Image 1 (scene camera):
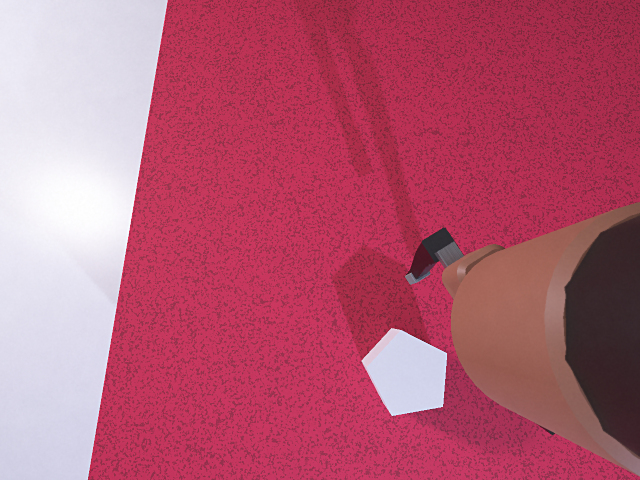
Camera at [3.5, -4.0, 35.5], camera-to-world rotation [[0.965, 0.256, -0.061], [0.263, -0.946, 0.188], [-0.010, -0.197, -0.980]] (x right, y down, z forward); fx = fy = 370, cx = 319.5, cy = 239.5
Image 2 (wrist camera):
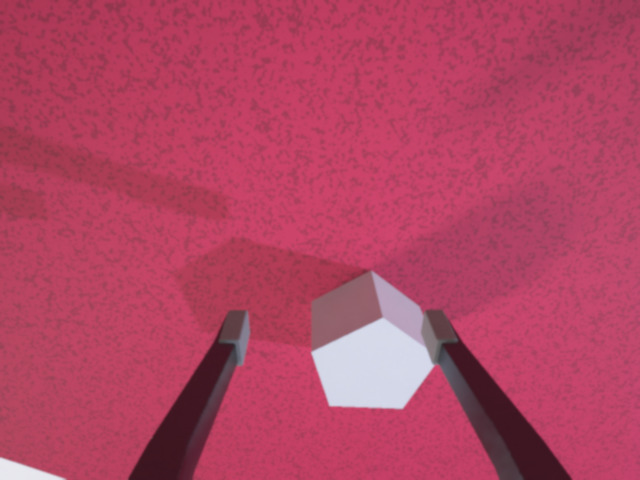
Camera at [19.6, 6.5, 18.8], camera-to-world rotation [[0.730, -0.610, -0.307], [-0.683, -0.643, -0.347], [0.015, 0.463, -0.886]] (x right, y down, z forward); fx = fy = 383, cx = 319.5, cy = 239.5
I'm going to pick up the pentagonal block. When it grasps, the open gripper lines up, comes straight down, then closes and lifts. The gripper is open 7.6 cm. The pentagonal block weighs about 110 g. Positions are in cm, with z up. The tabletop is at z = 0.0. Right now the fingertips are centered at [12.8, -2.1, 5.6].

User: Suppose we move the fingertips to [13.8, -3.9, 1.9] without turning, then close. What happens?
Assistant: It slips out as the fingers close.

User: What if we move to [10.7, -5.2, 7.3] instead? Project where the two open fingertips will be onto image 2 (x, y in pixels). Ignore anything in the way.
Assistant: [265, 412] and [435, 411]

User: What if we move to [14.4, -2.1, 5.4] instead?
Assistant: [274, 298] and [450, 298]

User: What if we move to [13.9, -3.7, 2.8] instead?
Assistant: [295, 291] and [443, 290]

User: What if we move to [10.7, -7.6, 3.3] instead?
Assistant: [303, 371] and [438, 370]
